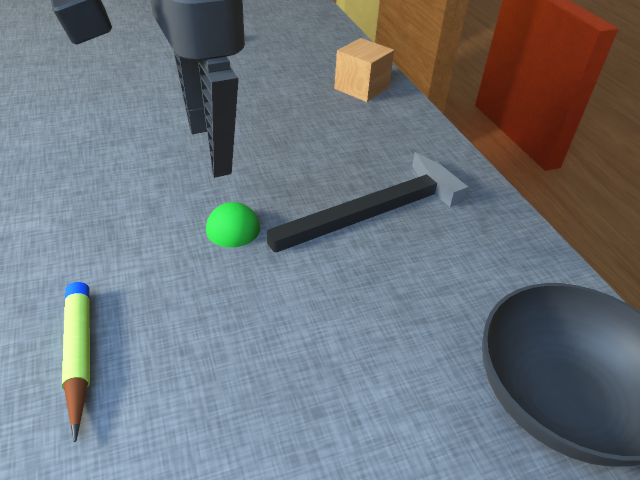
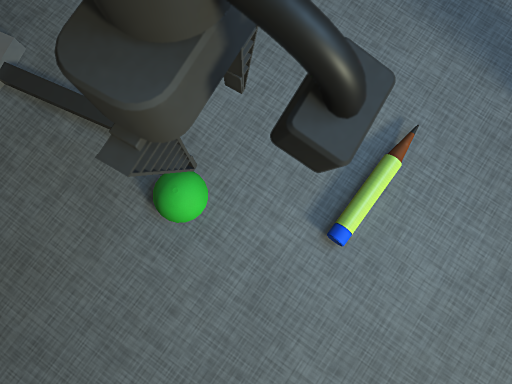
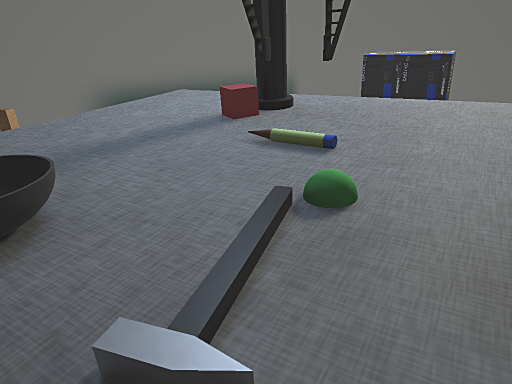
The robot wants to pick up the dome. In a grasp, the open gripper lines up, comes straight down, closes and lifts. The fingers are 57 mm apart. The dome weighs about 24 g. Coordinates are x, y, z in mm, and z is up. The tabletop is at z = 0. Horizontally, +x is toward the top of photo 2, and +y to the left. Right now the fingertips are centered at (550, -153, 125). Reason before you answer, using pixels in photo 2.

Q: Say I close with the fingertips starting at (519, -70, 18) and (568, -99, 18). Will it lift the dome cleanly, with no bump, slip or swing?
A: Open fingertips: (134, 197) and (167, 146)
Their height above the table: 18 mm
Way in: clear.
Between the pads: nothing. They close 5 mm to the side of it.
Answer: No
